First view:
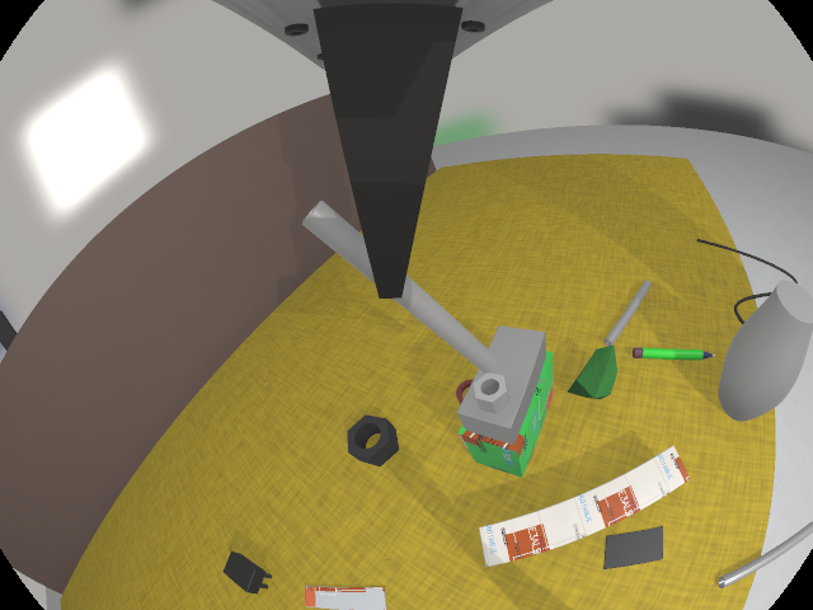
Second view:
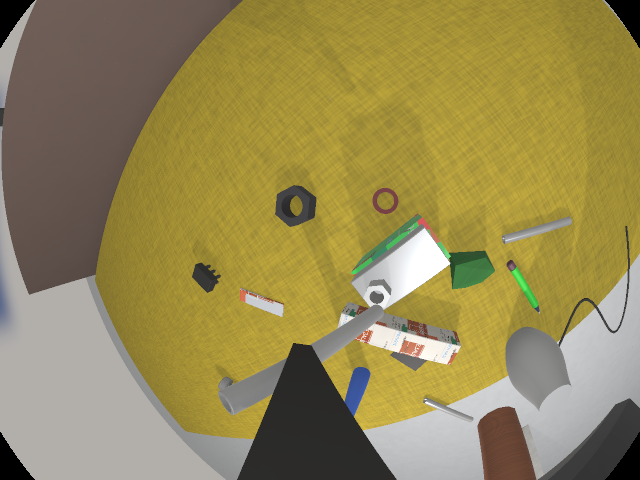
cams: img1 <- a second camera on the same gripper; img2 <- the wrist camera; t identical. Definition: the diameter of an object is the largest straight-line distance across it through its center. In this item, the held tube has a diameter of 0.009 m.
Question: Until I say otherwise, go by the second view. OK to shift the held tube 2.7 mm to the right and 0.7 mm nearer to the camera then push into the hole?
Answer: Not yet. That move goes the wrong way. Tilt the held tube's back end 20° to the right, pivoting on its tip. Shift the held tube 2.7 mm to the left and 0.7 mm nearer to the camera. Then guide it straight in.

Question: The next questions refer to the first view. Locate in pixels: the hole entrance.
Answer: (489, 386)

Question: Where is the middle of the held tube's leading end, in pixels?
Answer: (489, 364)

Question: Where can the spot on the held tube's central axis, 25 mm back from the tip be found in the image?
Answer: (458, 337)

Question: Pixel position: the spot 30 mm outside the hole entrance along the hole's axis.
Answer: (478, 349)

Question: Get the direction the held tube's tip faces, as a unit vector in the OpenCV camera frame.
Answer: [0.67, 0.55, 0.50]

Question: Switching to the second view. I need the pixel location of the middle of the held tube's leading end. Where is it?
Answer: (377, 311)

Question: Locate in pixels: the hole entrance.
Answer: (376, 297)

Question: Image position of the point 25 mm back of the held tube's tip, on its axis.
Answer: (354, 327)

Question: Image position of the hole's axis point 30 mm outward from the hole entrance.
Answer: (370, 318)

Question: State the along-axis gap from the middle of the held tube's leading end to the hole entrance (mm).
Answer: 18.8

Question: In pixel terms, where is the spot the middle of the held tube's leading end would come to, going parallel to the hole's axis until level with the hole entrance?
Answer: (380, 299)

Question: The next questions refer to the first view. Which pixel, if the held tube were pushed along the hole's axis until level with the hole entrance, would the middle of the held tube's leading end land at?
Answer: (495, 385)

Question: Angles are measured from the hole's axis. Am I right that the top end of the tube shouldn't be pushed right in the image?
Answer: No

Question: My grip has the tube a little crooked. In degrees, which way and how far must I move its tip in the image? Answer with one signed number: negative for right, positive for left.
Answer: 20°
